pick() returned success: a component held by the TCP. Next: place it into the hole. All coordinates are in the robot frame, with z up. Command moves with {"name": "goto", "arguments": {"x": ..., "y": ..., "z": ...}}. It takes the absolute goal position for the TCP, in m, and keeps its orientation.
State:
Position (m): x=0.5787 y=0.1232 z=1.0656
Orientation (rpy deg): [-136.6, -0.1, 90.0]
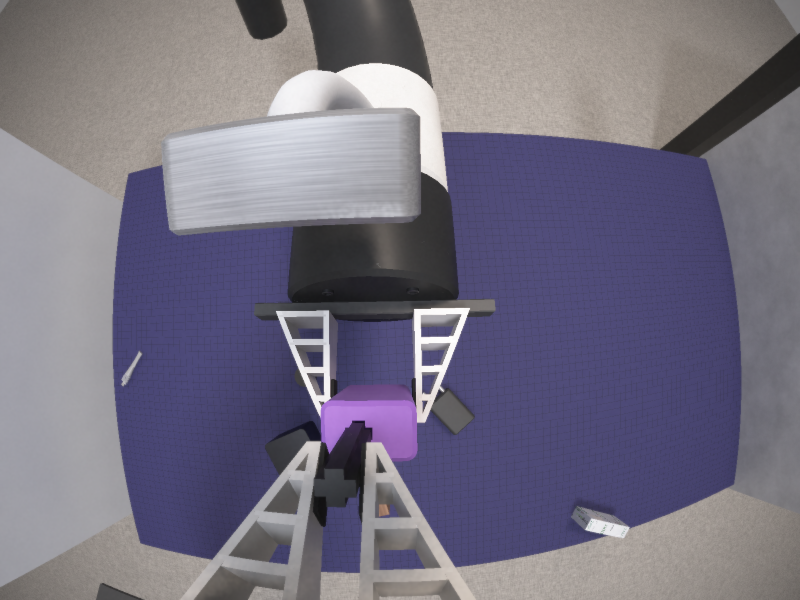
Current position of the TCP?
x=0.5787 y=0.1232 z=1.0656
